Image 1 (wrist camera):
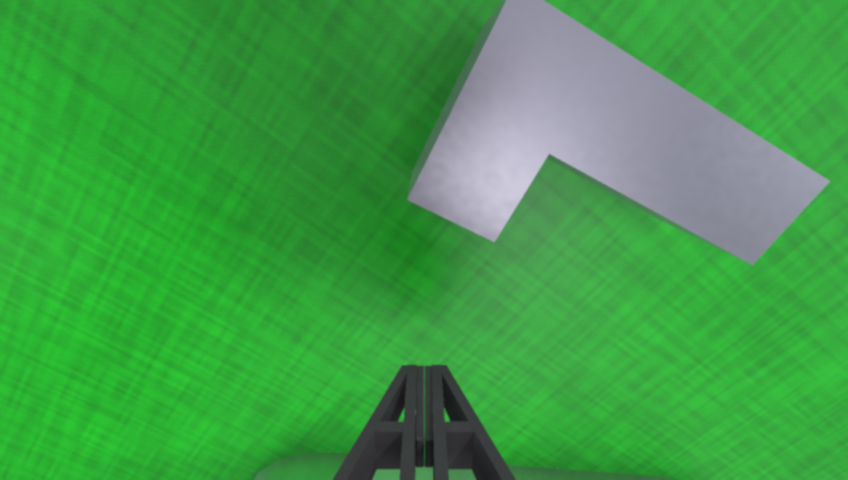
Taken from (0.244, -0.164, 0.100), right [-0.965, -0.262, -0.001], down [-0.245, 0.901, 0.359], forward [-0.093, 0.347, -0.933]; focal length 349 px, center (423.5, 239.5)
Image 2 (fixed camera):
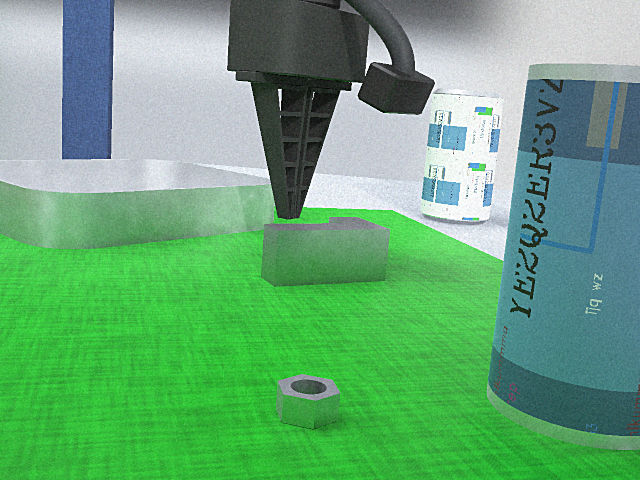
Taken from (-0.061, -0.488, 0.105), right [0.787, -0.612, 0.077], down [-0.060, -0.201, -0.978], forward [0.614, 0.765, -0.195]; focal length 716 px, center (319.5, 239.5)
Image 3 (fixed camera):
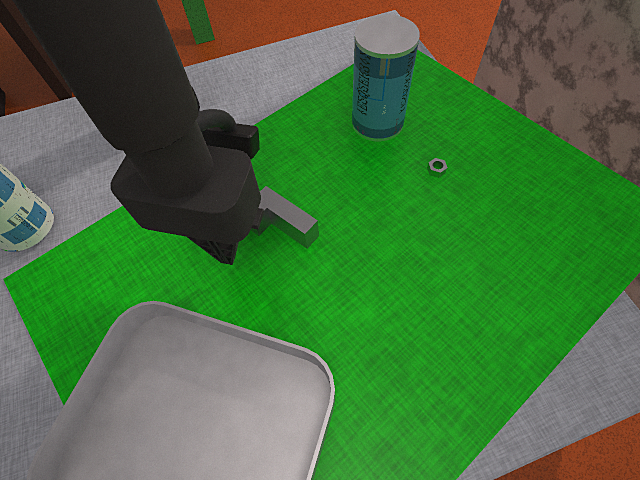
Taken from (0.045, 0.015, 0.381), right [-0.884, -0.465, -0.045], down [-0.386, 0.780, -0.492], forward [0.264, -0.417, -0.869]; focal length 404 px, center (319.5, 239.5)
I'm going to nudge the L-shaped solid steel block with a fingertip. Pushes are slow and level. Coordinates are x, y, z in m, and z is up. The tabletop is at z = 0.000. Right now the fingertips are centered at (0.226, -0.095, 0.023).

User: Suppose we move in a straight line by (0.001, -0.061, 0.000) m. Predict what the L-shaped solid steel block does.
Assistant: It slides, and turns clockwise by about 20° (seen from above).
